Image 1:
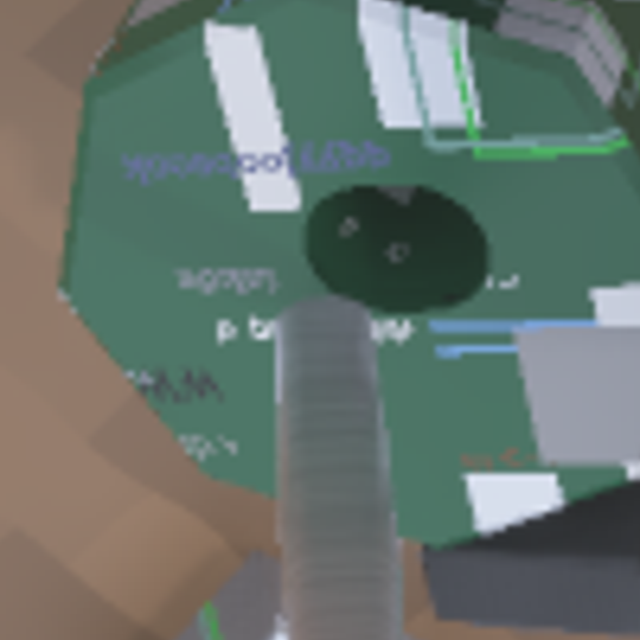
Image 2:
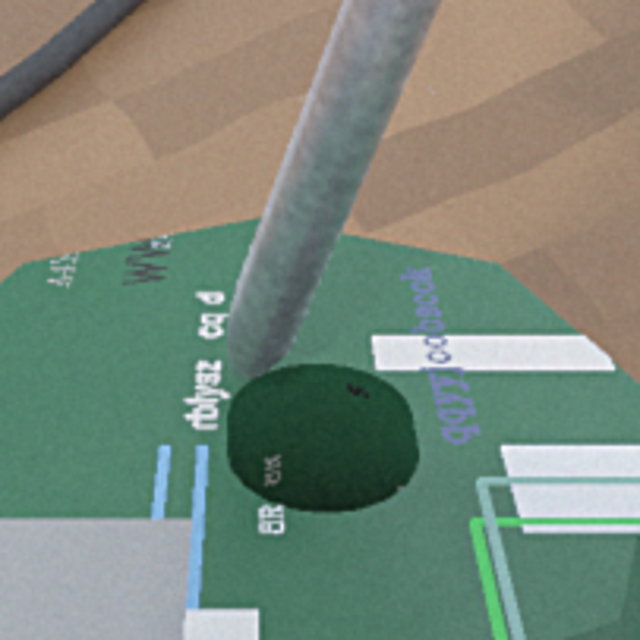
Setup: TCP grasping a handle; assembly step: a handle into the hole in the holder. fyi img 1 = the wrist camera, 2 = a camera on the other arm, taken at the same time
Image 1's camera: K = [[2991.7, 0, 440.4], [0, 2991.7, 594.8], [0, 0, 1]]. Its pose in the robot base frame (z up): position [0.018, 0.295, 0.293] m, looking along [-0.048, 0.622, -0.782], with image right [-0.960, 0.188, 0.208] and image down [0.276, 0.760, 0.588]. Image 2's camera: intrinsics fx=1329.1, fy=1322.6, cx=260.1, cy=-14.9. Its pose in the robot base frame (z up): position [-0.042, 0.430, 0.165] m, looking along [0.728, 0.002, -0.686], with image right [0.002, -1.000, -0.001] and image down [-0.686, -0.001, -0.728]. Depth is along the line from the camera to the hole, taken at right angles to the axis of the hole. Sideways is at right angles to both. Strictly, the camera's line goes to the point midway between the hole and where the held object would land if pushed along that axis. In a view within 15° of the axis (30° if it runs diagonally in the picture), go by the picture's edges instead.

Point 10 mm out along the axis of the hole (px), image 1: [365, 320]
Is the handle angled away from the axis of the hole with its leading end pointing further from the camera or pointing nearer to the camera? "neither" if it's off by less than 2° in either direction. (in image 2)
Further
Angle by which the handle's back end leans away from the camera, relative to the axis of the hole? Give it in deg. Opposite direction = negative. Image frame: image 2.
-20
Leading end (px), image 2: [249, 349]
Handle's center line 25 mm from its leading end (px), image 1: [330, 416]
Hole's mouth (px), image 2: [321, 431]
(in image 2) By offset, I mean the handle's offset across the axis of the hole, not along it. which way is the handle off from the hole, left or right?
left
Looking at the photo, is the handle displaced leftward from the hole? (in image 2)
Yes
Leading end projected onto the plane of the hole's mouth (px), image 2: [249, 371]
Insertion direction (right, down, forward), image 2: [0.00, 0.95, 0.30]
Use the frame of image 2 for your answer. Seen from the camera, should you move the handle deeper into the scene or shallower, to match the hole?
Shallower
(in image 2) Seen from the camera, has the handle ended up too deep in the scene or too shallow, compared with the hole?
Too deep
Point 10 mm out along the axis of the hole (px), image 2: [323, 299]
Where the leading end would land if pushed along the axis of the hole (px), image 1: [328, 299]
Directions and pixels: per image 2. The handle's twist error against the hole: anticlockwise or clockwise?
The twist error is clockwise.
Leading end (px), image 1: [323, 312]
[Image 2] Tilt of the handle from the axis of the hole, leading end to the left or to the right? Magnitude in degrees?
15° left
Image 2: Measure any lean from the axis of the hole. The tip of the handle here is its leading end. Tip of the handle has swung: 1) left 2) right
1
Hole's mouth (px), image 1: [396, 250]
